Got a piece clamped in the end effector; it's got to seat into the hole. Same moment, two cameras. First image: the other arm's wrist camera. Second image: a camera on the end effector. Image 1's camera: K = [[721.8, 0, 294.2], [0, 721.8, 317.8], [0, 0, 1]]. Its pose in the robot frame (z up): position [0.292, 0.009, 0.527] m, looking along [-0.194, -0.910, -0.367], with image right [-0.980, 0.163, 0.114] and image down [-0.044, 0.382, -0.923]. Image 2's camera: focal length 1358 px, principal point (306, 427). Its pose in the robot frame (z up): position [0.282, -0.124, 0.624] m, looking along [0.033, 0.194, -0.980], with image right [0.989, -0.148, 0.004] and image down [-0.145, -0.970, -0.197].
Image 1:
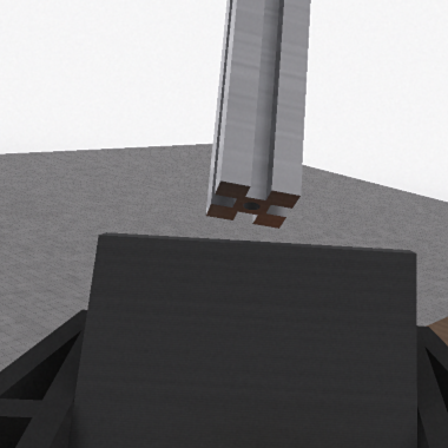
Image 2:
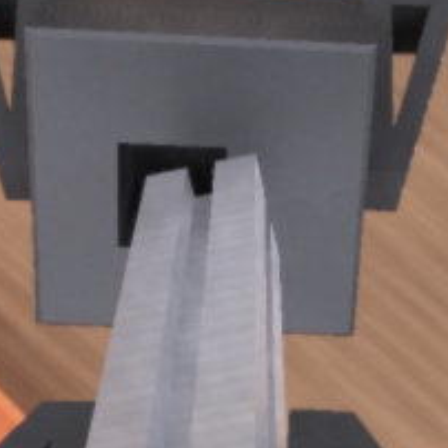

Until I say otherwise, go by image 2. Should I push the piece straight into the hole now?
Not yet. Roll the piece 14.8° clockwise, as seen from its back end. Move the piece 4.2 mm left and 2.5 mm to the far side. Then push it straight in.
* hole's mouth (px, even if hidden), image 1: (281, 292)
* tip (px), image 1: (251, 206)
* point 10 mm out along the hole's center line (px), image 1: (285, 219)
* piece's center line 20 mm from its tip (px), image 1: (261, 73)
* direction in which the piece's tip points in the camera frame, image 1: [-0.05, 0.95, -0.31]
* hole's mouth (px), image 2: (171, 198)
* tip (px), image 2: (213, 217)
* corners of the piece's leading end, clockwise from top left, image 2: (146, 176), (255, 153), (278, 256), (174, 278)
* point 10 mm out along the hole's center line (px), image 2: (165, 234)
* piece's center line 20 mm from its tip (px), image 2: (206, 305)
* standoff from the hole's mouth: 10.6 mm
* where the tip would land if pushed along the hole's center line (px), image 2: (216, 180)
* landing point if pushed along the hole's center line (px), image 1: (245, 284)
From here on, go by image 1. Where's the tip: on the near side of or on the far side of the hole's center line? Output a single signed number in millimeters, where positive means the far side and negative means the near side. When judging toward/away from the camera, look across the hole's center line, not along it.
-1.9
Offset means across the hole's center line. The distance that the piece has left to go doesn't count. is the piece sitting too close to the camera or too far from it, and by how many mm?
too close to the camera, 1.9 mm
